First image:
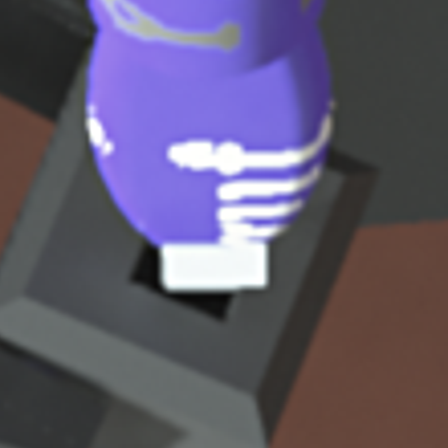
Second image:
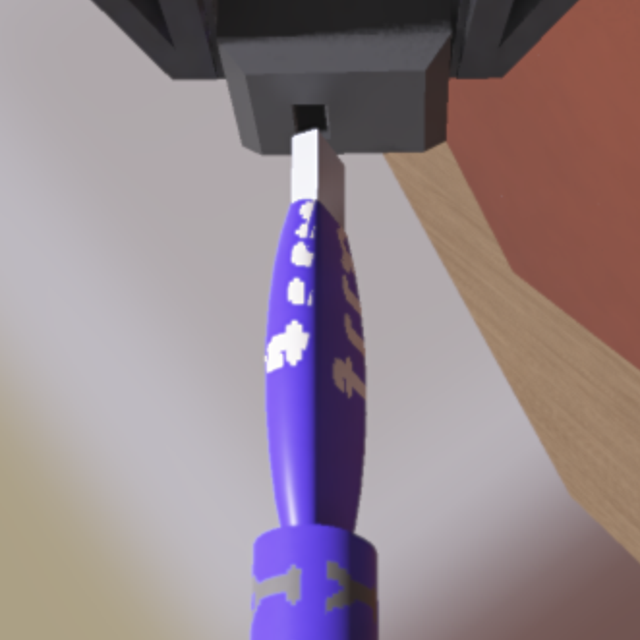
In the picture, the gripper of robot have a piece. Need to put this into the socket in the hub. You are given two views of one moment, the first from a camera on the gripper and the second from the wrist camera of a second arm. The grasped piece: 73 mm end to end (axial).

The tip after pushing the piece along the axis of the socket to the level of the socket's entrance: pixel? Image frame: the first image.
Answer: x=208, y=278
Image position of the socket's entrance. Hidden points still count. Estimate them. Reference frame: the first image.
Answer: x=186, y=280
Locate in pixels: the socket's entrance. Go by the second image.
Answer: x=311, y=122
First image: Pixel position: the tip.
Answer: x=214, y=268
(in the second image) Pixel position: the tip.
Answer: x=319, y=150
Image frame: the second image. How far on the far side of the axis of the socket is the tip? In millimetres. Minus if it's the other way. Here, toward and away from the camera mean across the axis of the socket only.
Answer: +0.9
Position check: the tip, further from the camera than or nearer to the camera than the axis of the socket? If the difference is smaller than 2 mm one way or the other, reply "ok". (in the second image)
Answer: ok
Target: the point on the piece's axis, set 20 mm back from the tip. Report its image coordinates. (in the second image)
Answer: x=317, y=387
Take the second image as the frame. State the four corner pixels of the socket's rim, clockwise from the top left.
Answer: x=293, y=105, x=324, y=105, x=328, y=137, x=299, y=138
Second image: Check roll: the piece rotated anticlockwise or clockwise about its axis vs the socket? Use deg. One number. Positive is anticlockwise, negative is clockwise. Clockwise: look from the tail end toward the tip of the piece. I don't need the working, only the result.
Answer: +22.7
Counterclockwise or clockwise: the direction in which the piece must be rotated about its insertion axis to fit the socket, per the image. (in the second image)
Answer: clockwise
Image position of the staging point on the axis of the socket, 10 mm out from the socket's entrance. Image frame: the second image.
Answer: x=311, y=247
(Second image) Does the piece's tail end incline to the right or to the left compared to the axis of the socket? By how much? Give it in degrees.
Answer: 0.5° left
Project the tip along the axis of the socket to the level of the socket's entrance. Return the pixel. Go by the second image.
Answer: x=319, y=128
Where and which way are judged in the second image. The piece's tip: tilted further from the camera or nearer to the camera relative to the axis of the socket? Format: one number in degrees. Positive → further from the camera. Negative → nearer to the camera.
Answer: +11.0
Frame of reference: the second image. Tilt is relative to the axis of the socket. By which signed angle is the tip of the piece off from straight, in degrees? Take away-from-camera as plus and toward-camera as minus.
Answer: +11.0°
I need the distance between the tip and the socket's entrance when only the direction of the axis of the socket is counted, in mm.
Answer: 1.8
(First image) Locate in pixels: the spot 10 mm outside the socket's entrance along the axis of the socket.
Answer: x=221, y=223
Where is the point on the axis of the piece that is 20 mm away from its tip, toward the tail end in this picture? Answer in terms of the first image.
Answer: x=210, y=109
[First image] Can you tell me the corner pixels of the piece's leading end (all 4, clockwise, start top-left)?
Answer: x=165, y=250, x=262, y=248, x=263, y=286, x=166, y=288
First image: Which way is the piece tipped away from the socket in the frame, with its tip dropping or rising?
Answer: dropping
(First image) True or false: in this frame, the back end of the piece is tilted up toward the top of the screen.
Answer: True
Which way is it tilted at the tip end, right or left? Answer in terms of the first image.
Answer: right
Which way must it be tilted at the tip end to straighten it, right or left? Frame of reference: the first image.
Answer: left
